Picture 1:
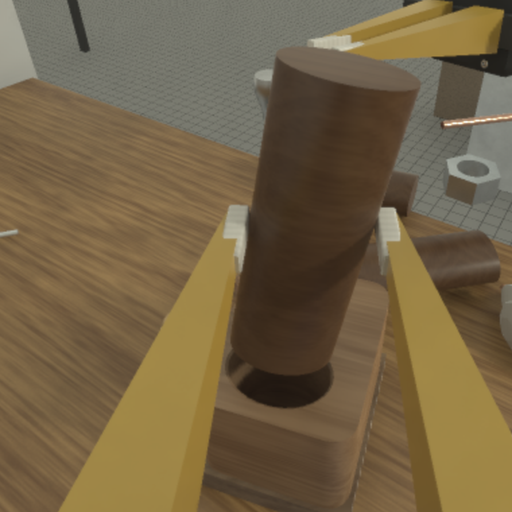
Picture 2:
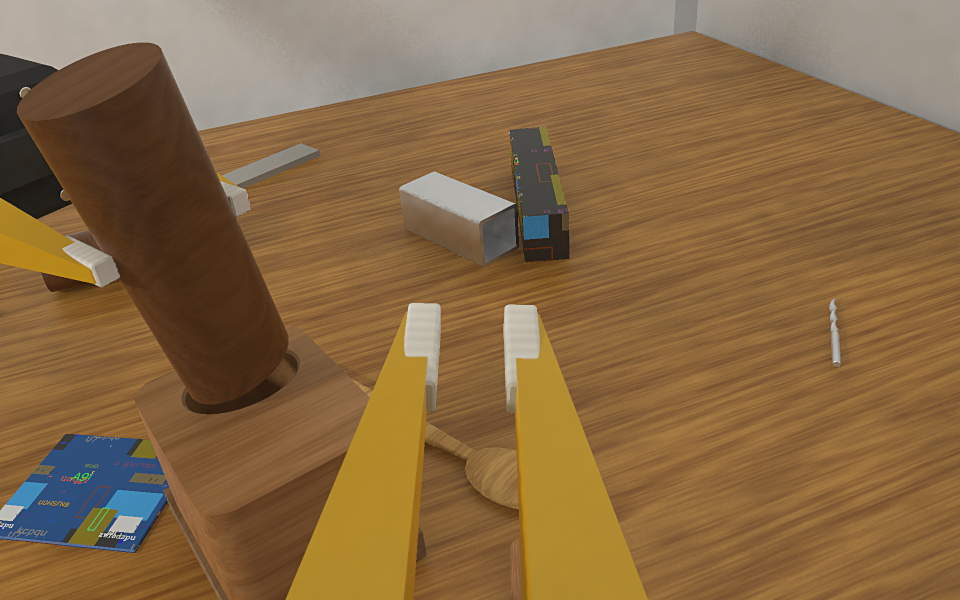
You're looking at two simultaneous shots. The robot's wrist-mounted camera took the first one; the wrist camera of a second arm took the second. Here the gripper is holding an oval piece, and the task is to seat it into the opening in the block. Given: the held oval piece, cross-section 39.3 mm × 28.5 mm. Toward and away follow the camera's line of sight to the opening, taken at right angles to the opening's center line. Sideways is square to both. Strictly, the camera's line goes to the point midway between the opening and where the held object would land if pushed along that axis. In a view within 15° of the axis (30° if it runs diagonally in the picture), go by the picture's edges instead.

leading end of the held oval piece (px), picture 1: x=282, y=343
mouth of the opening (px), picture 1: x=278, y=369
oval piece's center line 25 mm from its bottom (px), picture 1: x=293, y=295
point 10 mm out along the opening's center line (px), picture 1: x=278, y=352
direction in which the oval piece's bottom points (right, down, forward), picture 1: [-0.19, 0.83, 0.53]
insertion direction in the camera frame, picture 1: [-0.01, 0.81, 0.59]
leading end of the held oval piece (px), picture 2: x=239, y=361
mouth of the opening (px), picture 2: x=241, y=379
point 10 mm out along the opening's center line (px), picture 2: x=235, y=356
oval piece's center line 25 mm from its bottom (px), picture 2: x=212, y=310
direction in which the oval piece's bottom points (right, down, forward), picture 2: [0.15, 0.71, 0.69]
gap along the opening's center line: 10.2 mm
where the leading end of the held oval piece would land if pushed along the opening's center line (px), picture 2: x=246, y=384
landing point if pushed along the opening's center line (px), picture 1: x=282, y=360
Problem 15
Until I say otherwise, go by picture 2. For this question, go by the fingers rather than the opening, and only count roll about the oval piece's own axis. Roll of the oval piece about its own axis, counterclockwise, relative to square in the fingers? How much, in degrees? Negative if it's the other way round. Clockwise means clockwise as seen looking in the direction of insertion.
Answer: 0.3
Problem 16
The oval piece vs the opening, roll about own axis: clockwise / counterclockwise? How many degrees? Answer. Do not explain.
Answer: 16.6 degrees counterclockwise
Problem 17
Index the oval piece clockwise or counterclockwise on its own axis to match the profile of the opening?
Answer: clockwise
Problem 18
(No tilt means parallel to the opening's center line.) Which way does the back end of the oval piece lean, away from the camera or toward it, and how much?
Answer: Toward the camera, 8.4 degrees.
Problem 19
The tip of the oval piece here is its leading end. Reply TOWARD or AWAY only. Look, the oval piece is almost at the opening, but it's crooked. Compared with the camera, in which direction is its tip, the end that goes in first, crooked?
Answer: AWAY
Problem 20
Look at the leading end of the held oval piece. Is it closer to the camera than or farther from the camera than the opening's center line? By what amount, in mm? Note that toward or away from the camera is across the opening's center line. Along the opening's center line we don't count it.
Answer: 4.2 mm closer
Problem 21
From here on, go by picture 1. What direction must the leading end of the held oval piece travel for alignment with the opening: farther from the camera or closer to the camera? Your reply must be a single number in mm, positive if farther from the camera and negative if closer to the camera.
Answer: -4.0
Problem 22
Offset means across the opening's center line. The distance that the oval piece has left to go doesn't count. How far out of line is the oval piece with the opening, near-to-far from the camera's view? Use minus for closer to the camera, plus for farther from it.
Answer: +4.0 mm
